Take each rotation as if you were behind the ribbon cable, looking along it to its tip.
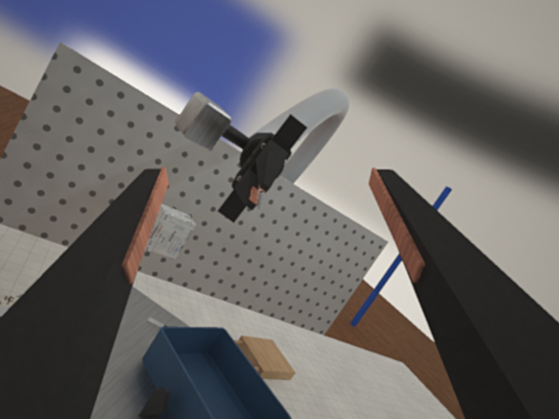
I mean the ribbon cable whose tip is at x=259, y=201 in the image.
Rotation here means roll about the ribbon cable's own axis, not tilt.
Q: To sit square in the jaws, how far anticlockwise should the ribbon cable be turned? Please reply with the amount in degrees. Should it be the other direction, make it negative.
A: 26
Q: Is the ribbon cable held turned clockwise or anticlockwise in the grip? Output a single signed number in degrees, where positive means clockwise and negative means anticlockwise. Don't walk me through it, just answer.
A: 26
